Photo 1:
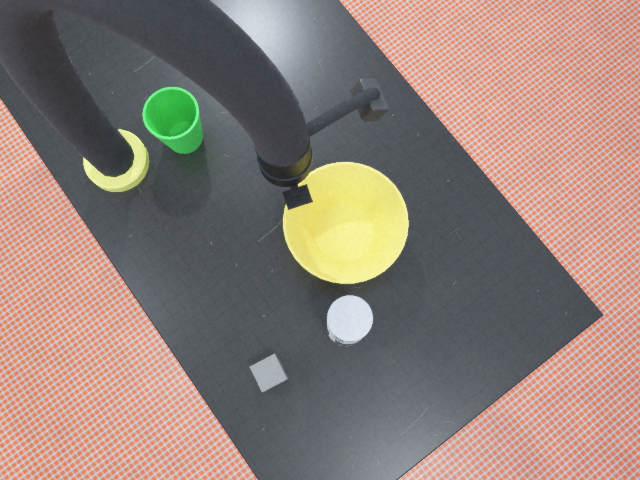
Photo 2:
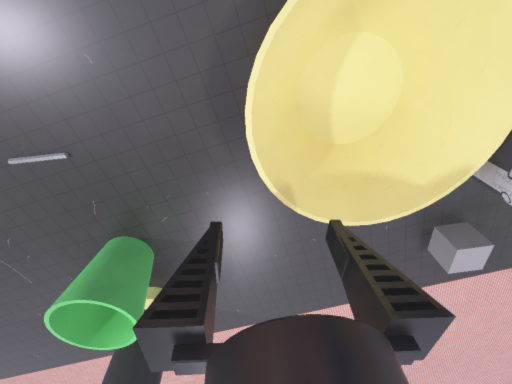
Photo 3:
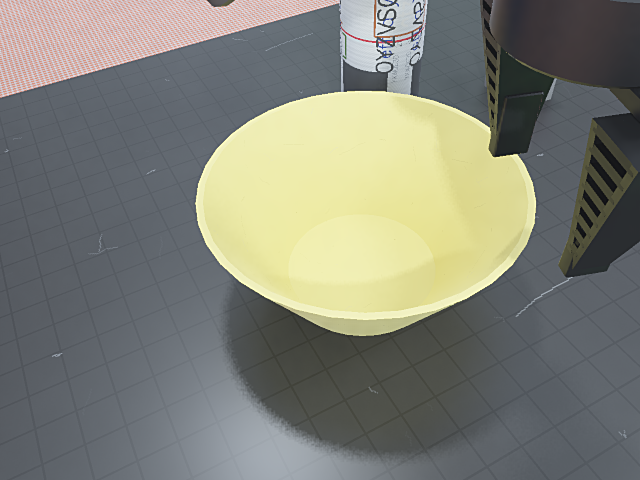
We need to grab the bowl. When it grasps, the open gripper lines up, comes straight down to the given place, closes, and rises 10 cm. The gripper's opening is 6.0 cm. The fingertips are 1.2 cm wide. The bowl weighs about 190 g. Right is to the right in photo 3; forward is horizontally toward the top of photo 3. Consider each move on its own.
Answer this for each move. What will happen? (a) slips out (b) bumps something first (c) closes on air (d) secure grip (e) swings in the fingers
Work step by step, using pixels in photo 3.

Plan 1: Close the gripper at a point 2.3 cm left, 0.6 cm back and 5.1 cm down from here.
Open fingertips: [443, 249] and [489, 356]
Their height above the table: 5.1 cm
Way in: clear.
The fingers overlap it by 1.6 cm from their tips.
Width at the pads: 1.9 cm
Once gripped, the pads press on it about 20° from head-on.
Weight: about 190 g
Center of mass: [361, 235], 7.6 cm horizontally from the middle of where it's gripped
That's more twist than the pads can resist.
Answer: e

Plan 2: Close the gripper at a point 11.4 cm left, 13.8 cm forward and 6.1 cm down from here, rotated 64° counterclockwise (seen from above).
Open fingertips: [233, 122] and [323, 136]
Their height above the table: 4.0 cm
Way in: a finger hits the bowl at [335, 95].
Answer: b
